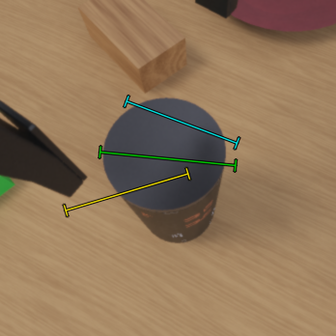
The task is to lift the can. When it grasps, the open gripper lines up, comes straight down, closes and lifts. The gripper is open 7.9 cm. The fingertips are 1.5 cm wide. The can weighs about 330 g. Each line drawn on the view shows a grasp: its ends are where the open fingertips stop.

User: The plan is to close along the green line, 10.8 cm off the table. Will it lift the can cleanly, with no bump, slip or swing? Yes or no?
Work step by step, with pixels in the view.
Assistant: Open fingertips: (100, 152) and (235, 165)
Way in: clear.
The fingers overlap it by 1.4 cm from their tips.
Width at the pads: 6.5 cm
Once gripped, the pads press on it head-on.
Weight: about 330 g
Center of mass: (173, 185), 0.2 cm horizontally from the middle of where it's gripped
The pads can hold that.
Answer: Yes
